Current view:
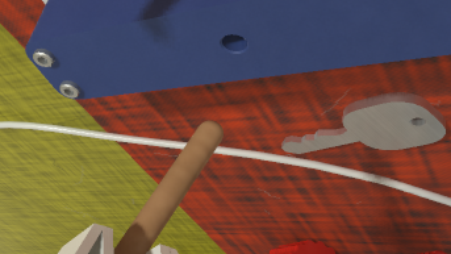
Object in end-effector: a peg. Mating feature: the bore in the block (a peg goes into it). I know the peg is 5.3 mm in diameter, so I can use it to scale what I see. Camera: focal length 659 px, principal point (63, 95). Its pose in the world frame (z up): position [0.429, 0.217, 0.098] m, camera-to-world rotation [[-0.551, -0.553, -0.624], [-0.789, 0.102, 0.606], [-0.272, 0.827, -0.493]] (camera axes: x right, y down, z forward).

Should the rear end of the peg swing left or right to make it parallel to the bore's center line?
Right
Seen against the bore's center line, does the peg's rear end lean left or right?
Left
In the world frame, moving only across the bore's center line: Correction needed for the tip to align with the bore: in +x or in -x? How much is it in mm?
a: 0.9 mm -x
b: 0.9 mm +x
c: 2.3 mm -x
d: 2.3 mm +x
a
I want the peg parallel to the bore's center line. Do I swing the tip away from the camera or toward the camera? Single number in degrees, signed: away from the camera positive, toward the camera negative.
3
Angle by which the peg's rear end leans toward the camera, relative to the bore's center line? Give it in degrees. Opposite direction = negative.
-3
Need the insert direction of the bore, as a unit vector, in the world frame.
[-0.08, 0.00, -1.00]
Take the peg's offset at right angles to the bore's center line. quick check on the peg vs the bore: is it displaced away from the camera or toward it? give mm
toward the camera, 1.2 mm
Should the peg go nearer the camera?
No
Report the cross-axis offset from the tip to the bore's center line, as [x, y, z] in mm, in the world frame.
[-0.9, 0.8, 0.1]
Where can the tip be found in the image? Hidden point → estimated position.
(216, 124)
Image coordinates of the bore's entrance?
(234, 44)
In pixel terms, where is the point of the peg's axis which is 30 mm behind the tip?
(137, 241)
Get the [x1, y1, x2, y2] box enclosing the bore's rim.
[221, 35, 246, 52]
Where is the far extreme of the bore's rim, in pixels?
(232, 52)
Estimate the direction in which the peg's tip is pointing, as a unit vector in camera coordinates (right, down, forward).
[0.58, -0.70, 0.41]
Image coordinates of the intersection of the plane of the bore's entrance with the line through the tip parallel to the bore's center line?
(236, 41)
